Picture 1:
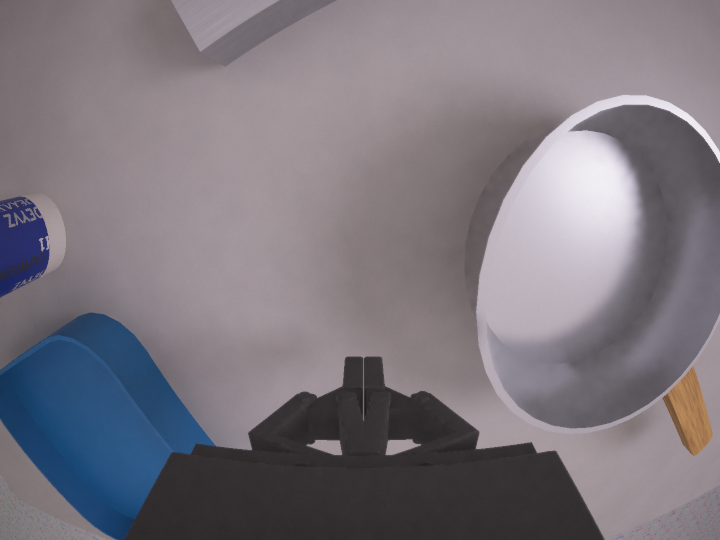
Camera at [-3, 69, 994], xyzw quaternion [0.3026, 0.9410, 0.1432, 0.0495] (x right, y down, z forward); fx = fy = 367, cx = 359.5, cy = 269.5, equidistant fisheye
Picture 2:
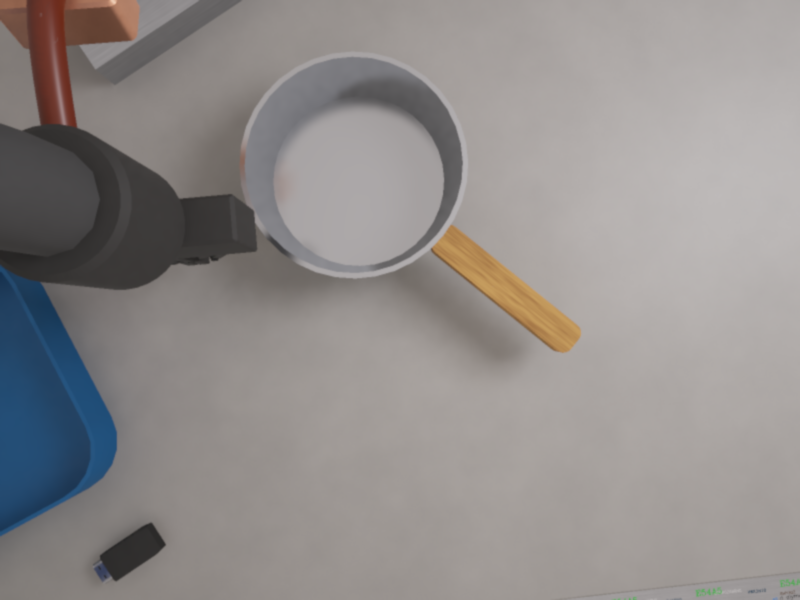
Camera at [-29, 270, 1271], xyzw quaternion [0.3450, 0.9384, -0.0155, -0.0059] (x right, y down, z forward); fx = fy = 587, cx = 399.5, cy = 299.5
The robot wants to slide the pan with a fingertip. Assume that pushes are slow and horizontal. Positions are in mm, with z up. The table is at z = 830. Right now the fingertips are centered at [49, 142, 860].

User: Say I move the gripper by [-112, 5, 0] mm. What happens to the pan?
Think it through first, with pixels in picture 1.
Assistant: The push goes from [363, 374] to [584, 239].
In picture 1, it goes mostly right.
The center of mass is at [607, 273]. Projected to the push's height, it's at [620, 281].
The push's line passes above the center of mass.
Pushing right, above the center of mass, turns it clockwise.
Answer: It slides, and turns clockwise by about 25° (seen from above).
